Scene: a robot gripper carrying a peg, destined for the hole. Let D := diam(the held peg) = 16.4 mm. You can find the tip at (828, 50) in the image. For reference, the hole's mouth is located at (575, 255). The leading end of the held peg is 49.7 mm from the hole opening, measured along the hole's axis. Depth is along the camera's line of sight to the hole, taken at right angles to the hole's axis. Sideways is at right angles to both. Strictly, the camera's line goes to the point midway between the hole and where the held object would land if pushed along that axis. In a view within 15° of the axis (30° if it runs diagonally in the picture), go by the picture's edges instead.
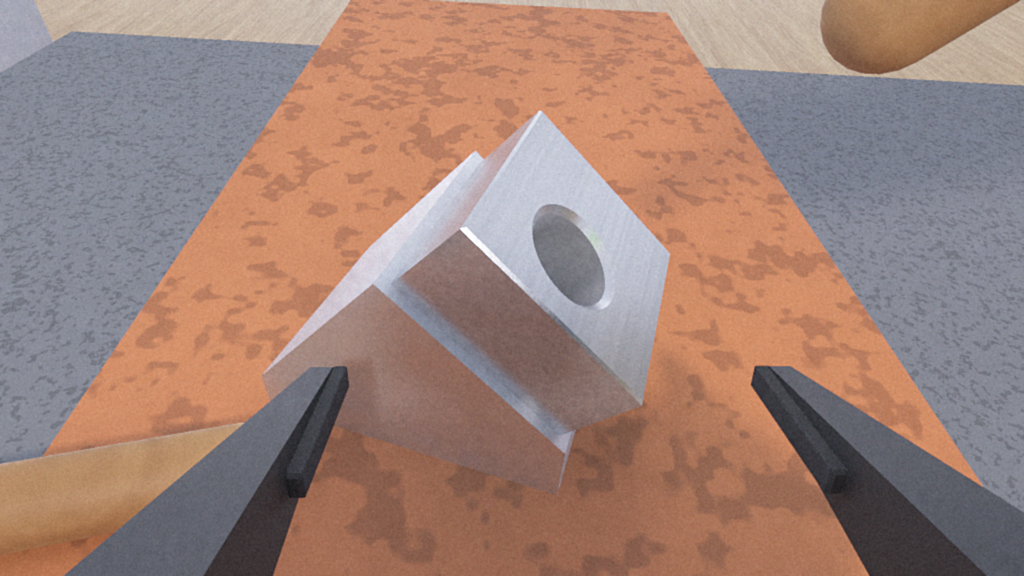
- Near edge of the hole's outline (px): (551, 272)
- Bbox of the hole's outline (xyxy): [537, 210, 610, 303]
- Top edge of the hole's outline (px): (547, 211)
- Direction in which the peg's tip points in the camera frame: [-0.67, 0.42, 0.61]
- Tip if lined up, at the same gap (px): (843, 88)
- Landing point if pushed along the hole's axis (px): (581, 216)
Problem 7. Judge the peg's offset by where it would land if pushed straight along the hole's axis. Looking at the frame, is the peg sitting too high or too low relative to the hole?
Too high
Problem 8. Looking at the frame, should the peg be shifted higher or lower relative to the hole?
Lower
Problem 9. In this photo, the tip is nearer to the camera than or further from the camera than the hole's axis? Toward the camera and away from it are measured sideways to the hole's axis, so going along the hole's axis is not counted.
Further
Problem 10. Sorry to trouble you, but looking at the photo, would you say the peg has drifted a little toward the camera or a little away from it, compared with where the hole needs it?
away
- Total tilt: 1.0 degrees
